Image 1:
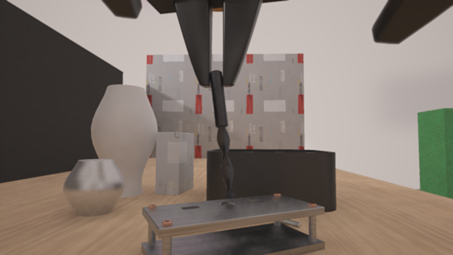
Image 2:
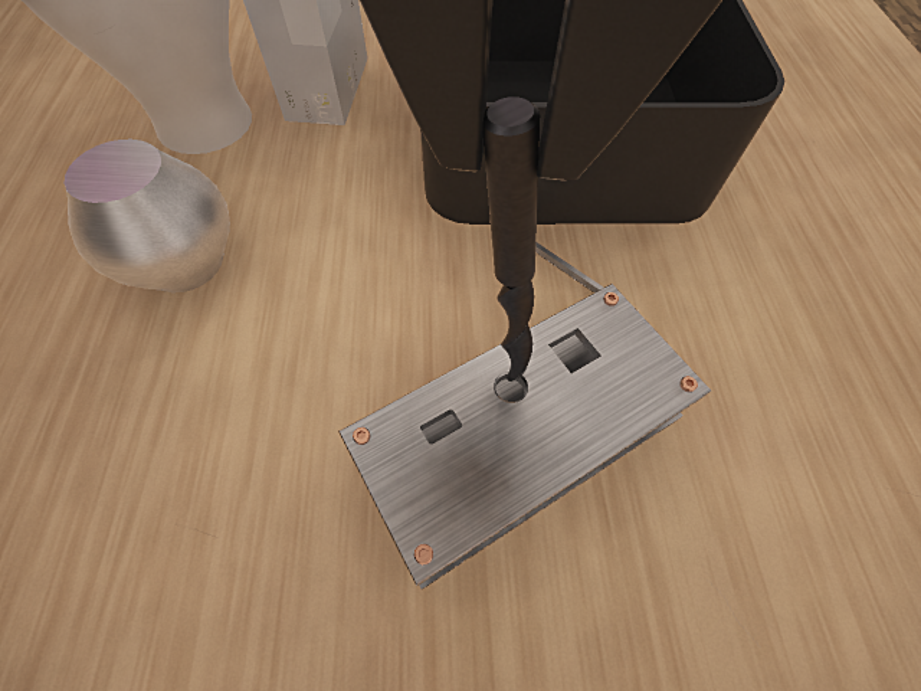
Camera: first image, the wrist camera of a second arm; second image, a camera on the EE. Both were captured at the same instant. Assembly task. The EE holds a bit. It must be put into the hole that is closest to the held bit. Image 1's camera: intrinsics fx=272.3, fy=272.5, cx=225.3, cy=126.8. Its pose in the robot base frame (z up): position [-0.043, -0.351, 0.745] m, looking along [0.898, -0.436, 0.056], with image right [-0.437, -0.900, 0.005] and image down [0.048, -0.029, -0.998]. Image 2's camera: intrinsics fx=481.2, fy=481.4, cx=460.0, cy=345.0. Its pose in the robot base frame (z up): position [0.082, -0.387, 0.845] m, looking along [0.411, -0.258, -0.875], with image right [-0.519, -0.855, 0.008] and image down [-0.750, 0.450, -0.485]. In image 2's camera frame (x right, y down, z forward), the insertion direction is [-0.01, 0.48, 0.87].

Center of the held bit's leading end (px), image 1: (230, 197)
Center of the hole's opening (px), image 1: (226, 203)
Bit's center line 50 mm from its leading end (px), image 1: (222, 127)
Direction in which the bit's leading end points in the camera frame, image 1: [0.11, 0.99, -0.08]
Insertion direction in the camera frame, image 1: [-0.01, 1.00, -0.06]
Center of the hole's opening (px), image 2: (510, 386)
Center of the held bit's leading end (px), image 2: (517, 370)
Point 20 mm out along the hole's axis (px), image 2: (517, 358)
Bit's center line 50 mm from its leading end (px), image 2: (514, 273)
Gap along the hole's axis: 3 mm
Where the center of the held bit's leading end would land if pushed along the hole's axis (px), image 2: (516, 375)
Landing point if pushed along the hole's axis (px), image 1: (230, 202)

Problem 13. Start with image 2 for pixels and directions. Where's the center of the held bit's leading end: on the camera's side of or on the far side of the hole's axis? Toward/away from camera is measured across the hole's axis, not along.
Far side

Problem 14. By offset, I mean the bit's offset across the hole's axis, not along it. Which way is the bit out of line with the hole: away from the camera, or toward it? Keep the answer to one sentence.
It is out of line away from the camera.

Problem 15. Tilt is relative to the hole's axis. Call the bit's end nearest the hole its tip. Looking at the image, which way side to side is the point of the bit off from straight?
Right

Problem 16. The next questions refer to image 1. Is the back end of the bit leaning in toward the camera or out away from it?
away

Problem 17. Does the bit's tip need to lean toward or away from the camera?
It needs to lean away from the camera.

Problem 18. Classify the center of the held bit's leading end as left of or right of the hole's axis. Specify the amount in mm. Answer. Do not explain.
Right, 2 mm

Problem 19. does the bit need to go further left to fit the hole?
yes
